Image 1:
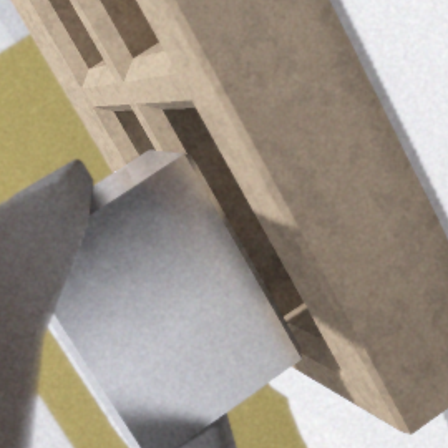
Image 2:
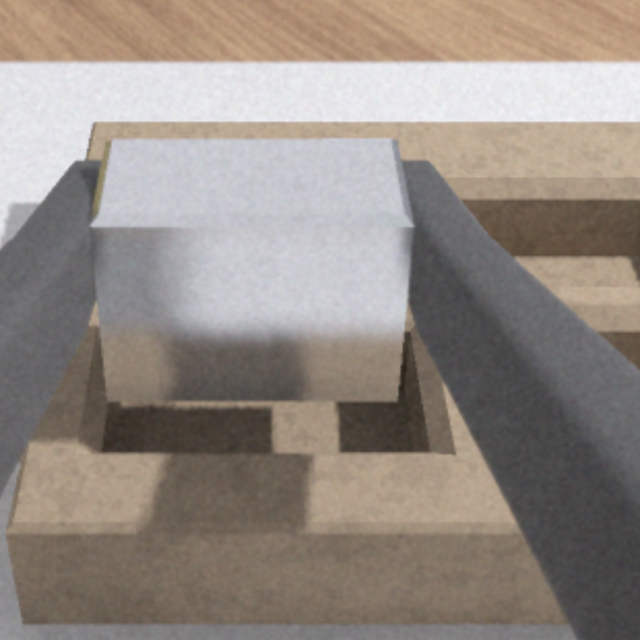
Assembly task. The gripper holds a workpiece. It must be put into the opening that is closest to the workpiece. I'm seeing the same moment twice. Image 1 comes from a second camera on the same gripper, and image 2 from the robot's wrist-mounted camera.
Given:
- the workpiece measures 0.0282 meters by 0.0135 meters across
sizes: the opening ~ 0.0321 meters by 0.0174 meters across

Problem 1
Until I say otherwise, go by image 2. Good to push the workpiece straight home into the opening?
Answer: Yes. It's lined up and straight, so push it straight in.
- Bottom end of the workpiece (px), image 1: [229, 248]
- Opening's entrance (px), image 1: [235, 234]
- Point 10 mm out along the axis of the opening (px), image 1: [166, 280]
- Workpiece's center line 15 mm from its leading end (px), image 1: [126, 317]
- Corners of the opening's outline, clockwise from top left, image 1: [148, 117], [194, 117], [329, 359], [268, 327]
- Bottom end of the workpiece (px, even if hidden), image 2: [252, 358]
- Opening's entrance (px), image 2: [265, 374]
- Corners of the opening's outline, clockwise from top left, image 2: [116, 317], [411, 317], [432, 438], [99, 438]
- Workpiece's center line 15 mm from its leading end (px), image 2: [251, 244]
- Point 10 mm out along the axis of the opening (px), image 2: [265, 300]
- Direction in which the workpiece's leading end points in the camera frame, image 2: [0.00, 0.83, 0.56]
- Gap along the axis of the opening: 1.3 mm
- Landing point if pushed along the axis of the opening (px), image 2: [252, 368]
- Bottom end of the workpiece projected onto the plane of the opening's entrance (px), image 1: [238, 242]

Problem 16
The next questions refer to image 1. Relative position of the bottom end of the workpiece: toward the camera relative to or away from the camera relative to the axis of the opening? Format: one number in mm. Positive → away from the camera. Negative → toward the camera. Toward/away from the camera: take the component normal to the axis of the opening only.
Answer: 1.2
